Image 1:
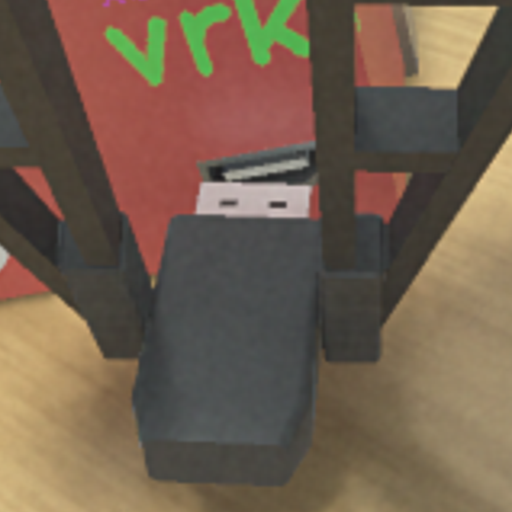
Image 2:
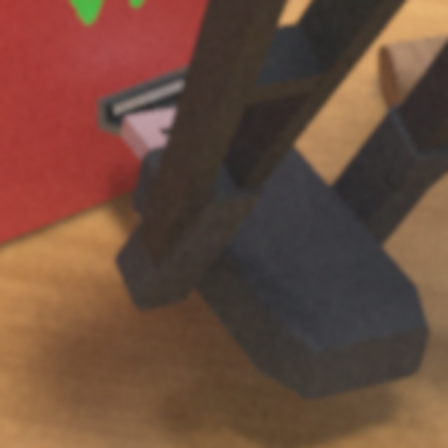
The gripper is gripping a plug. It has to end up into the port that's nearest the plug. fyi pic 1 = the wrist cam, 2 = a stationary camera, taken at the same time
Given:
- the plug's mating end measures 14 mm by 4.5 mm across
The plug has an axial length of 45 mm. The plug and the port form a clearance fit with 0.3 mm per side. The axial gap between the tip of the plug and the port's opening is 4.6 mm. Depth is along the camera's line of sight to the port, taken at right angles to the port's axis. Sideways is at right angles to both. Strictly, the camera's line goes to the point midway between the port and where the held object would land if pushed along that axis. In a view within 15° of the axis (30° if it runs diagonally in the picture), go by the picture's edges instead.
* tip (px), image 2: (170, 122)
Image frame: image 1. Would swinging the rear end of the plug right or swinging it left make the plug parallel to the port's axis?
right
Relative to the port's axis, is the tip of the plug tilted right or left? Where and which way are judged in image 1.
right
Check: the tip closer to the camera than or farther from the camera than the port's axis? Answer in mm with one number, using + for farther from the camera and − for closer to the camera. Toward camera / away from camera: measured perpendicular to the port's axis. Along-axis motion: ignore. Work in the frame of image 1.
+0.2
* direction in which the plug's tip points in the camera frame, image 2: [-0.49, -0.46, 0.74]
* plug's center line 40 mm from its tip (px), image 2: (342, 332)
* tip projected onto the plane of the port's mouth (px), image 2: (151, 100)
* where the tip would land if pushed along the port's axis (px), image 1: (259, 174)
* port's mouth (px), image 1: (265, 173)
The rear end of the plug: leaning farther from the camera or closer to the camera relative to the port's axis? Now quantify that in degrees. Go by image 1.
0 degrees
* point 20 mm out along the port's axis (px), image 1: (256, 278)
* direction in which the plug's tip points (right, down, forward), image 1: [0.05, -0.80, 0.59]
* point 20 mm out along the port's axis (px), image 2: (242, 197)
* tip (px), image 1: (257, 196)
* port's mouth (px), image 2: (157, 98)
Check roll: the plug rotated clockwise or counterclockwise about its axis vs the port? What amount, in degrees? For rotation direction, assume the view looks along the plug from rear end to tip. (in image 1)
clockwise, 13 degrees
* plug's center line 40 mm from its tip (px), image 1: (222, 427)
